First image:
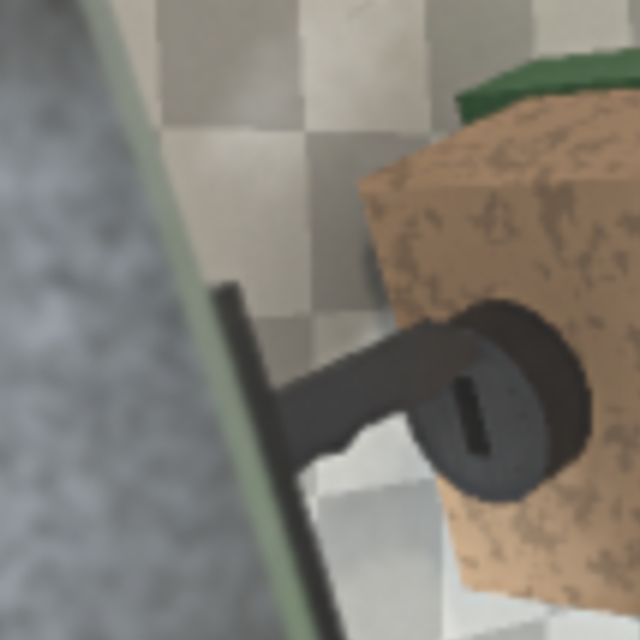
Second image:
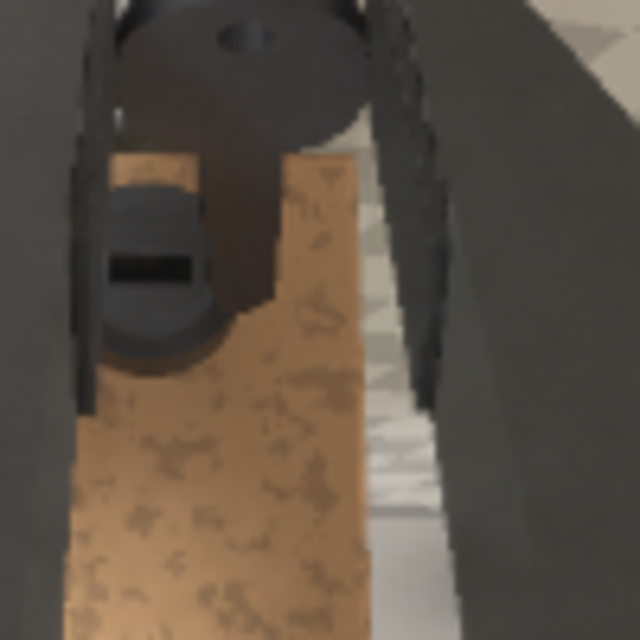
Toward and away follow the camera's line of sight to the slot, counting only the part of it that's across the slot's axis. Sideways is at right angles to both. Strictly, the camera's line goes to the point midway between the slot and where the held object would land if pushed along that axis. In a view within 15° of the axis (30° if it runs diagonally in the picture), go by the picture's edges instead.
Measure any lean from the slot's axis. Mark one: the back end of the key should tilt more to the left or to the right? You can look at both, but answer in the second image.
right
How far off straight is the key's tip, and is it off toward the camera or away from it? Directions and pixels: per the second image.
14°, toward the camera
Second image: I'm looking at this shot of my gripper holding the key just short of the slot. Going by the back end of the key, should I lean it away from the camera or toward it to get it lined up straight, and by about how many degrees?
Toward the camera, 14°
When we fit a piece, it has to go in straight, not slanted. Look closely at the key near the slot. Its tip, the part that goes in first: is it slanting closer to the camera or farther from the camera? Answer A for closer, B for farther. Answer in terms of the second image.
A
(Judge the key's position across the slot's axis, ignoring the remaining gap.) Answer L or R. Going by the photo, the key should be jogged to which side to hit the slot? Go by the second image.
L
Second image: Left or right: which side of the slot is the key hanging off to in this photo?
right
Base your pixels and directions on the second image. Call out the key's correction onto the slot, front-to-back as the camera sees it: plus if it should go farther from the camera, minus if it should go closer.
+3.2 mm
